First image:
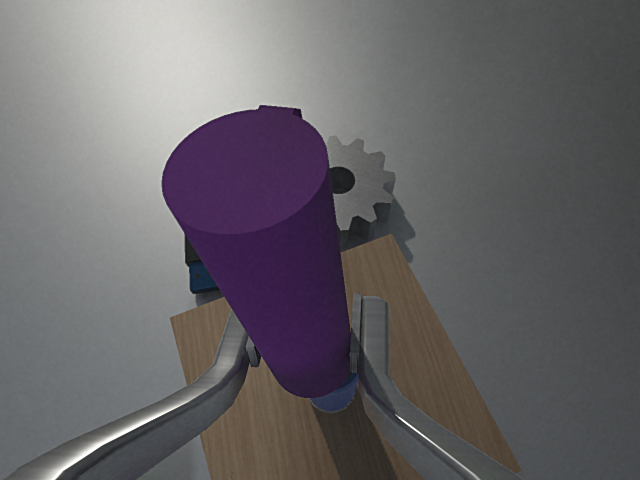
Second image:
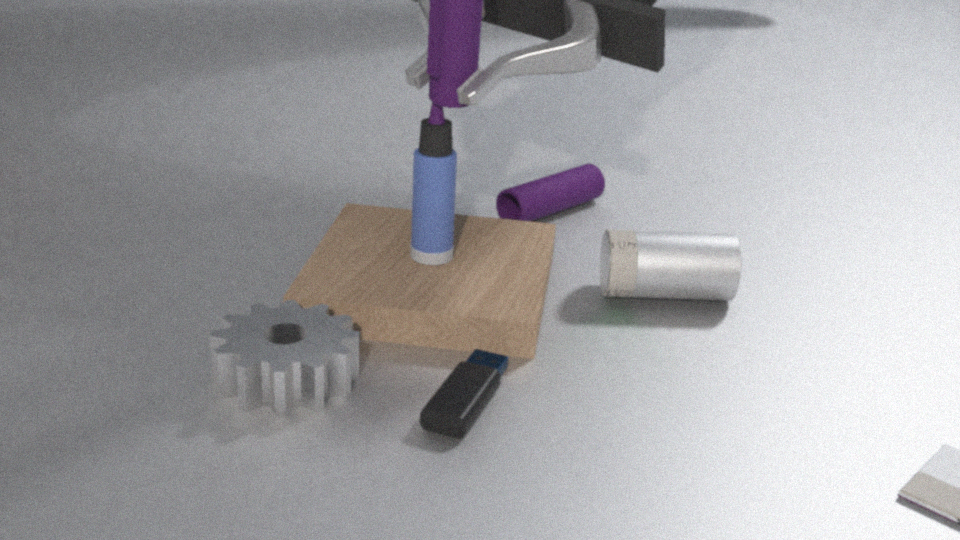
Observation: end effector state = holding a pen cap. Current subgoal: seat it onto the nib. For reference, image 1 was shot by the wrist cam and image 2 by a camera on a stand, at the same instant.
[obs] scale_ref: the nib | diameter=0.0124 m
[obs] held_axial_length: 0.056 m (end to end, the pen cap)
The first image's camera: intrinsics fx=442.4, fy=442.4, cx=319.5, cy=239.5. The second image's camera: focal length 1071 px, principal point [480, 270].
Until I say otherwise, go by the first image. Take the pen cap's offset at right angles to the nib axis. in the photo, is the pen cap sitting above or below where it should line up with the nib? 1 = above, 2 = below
2
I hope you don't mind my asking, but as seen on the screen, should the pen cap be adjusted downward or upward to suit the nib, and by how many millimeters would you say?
Upward, 3.7 mm
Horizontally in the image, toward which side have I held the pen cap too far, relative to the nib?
The left.
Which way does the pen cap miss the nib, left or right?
left
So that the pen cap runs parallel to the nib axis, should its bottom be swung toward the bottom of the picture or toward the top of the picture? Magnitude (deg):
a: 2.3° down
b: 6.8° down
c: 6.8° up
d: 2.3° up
c
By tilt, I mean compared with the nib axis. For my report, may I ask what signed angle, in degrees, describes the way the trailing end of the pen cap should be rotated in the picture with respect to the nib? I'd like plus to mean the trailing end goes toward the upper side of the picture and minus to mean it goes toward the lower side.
-6.8°
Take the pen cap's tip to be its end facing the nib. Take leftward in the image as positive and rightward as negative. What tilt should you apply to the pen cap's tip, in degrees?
4.9°
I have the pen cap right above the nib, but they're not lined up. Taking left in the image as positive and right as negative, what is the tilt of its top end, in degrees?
4.9°
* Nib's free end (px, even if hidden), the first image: [331, 339]
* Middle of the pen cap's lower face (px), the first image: [311, 355]
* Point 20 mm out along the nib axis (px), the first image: [331, 308]
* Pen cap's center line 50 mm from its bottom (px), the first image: [256, 200]
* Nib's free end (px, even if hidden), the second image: [437, 101]
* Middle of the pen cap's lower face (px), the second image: [452, 98]
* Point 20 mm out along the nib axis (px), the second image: [439, 46]
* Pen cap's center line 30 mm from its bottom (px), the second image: [457, 17]
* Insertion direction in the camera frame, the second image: [-0.05, 0.90, 0.43]
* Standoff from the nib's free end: 1.3 mm
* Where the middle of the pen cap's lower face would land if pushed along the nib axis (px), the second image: [452, 101]
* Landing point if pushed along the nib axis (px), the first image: [312, 357]
